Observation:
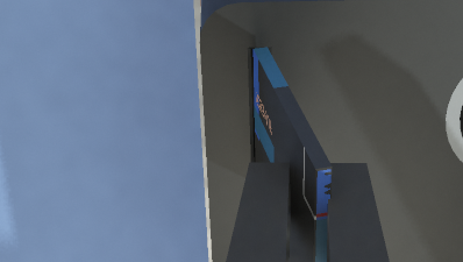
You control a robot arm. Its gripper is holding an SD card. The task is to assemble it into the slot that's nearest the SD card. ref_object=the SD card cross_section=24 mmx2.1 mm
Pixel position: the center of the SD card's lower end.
(260, 118)
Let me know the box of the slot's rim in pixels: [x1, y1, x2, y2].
[250, 49, 271, 192]
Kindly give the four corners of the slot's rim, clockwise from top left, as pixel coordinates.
(250, 50), (268, 49), (271, 191), (254, 192)
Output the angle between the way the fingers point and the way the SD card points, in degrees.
17°
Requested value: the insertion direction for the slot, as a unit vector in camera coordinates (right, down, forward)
[-0.10, -0.50, 0.86]
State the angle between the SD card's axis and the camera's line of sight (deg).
34°
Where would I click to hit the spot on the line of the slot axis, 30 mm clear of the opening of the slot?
(269, 236)
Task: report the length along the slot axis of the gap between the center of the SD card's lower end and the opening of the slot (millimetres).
1.1 mm
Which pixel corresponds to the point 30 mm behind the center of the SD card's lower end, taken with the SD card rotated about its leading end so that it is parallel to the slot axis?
(269, 231)
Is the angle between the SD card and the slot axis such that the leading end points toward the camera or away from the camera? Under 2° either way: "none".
Toward
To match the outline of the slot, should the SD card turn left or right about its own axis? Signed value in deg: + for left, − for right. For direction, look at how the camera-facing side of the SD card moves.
0
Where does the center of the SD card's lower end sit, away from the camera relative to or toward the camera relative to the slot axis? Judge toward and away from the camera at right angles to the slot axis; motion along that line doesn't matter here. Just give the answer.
Toward
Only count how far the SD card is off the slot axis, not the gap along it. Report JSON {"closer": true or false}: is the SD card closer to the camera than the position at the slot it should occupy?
{"closer": true}
